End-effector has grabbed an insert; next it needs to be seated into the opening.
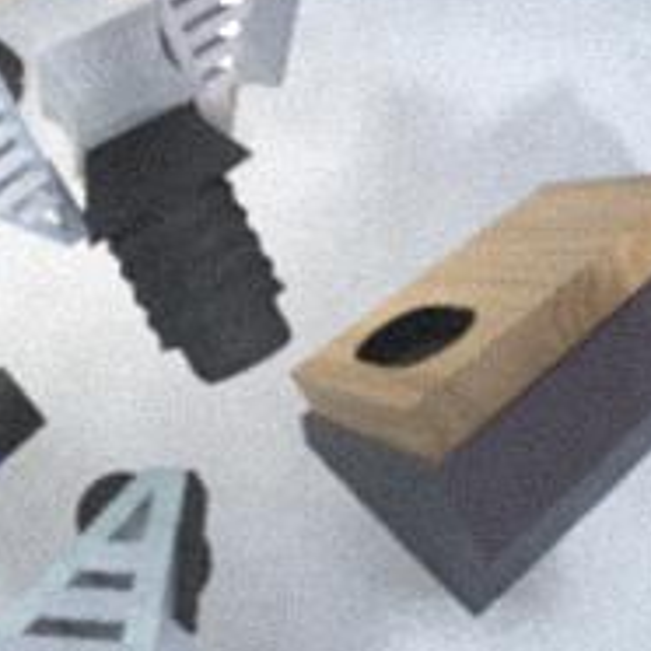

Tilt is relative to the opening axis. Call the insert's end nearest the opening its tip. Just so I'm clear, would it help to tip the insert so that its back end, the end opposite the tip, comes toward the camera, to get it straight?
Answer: Yes
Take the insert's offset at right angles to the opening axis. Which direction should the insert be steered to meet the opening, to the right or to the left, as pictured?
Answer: It should be steered to the right.
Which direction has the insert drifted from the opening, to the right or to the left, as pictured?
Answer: It has drifted to the left.
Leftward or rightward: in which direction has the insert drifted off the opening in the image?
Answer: Leftward
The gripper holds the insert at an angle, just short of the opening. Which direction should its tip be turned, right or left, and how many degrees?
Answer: Right, 3.2 degrees
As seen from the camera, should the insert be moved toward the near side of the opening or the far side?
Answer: far
